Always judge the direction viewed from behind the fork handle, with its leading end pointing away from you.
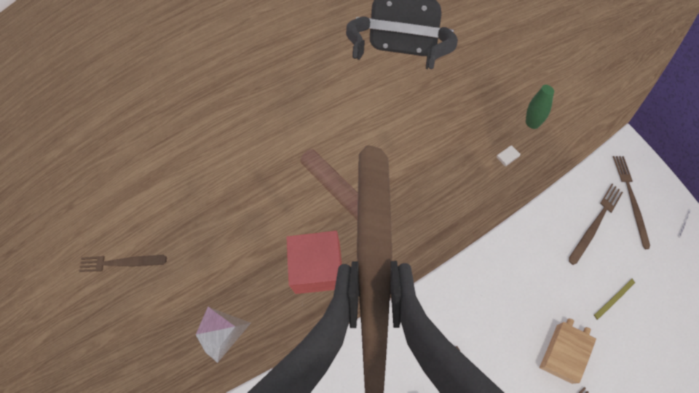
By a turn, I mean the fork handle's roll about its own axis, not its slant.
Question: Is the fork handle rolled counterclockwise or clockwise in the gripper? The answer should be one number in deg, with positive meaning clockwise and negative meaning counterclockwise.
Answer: 24

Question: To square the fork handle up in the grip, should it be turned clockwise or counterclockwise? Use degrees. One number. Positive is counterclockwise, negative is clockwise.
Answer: 24
